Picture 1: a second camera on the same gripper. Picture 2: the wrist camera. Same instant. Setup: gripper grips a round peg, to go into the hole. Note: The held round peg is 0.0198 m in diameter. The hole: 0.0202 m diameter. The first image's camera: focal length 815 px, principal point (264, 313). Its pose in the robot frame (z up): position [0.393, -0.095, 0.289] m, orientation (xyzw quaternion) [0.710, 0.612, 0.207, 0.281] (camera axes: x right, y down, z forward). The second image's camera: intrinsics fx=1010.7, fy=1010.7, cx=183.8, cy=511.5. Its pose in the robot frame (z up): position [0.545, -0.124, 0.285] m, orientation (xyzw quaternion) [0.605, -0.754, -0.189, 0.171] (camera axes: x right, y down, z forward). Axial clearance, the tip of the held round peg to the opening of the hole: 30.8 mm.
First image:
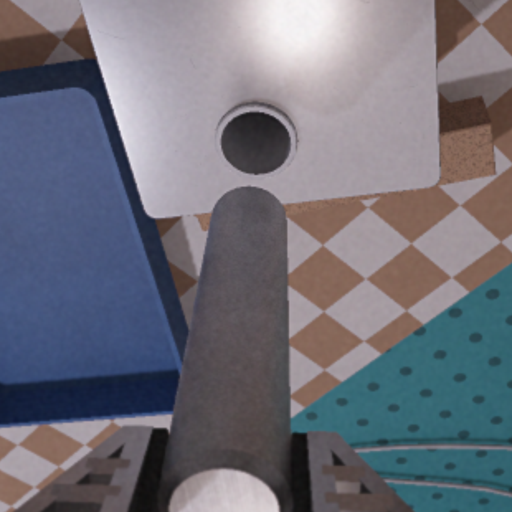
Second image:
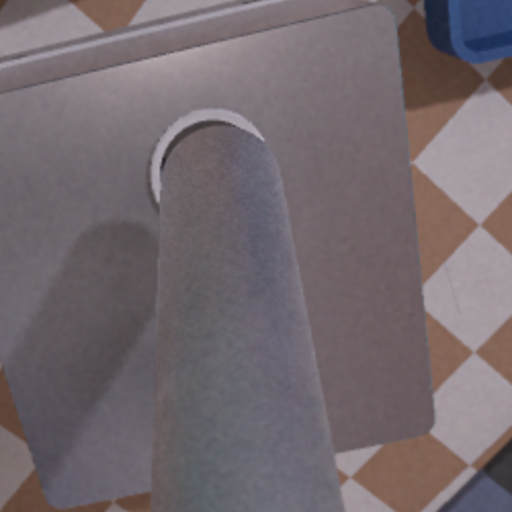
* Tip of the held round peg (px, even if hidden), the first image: (249, 219)
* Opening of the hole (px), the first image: (255, 144)
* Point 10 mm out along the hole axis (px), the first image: (253, 161)
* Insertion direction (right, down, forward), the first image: [0.05, -0.65, 0.76]
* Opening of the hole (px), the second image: (211, 174)
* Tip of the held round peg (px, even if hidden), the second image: (220, 181)
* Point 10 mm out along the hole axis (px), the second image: (214, 185)
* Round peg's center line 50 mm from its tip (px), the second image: (233, 341)
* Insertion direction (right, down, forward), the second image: [-0.03, -0.49, 0.87]
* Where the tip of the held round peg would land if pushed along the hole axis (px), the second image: (210, 148)
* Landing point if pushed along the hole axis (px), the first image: (255, 159)

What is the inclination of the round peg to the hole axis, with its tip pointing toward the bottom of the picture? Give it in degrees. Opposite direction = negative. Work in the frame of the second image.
-11.6

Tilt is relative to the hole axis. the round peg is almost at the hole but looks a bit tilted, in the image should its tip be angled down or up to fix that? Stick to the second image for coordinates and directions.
its tip should be angled down.

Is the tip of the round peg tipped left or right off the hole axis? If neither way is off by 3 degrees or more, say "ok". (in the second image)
ok

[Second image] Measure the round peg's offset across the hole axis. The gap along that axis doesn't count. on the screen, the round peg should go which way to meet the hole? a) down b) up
a

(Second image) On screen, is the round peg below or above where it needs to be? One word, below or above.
above
